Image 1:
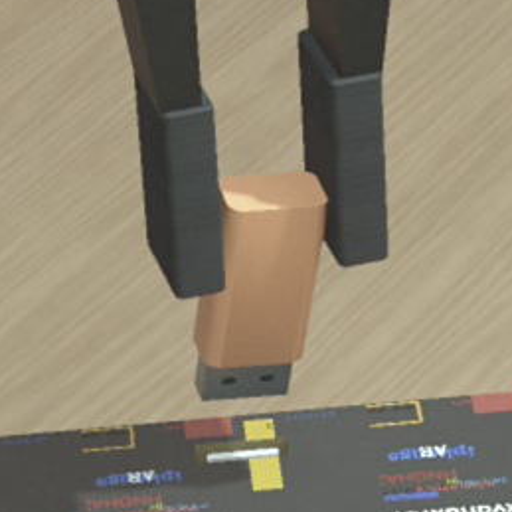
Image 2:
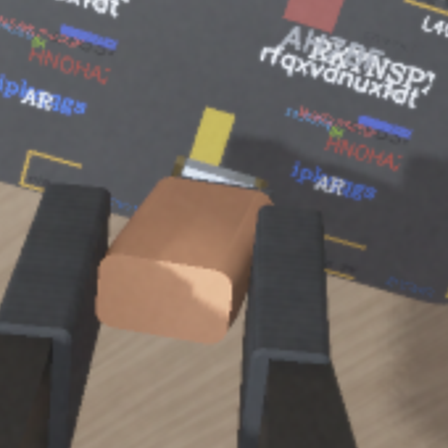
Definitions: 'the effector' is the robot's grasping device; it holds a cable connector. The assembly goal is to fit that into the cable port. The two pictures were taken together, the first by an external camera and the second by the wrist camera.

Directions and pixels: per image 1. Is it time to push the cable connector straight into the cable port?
Not yet. Swing the cable connector's tail end 10.1° to the left and 5.7° away from the viewer, pivoting on its leading end. Roll it 11.4° clockwise, as seen from its tail end. Shift the cable connector 0.006 m away from the viewer. Then guide it straight in.

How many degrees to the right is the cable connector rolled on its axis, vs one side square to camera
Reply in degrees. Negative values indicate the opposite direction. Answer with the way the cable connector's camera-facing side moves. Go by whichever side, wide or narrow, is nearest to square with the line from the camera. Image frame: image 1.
21.2

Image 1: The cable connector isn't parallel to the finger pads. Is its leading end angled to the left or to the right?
Left
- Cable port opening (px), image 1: (242, 450)
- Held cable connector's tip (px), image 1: (240, 389)
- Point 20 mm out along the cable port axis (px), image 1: (236, 355)
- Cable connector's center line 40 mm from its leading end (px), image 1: (270, 203)
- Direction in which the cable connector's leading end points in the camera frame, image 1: [-0.05, 0.77, 0.63]
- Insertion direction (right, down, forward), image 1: [0.12, 0.83, 0.54]
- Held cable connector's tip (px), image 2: (223, 197)
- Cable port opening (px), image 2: (218, 182)
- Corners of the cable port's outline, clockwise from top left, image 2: (177, 154), (268, 181), (258, 210), (168, 184)
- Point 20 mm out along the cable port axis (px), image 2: (212, 238)
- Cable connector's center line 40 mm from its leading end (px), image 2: (167, 291)
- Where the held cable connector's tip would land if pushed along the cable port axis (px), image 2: (227, 154)
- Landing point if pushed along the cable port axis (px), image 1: (245, 467)
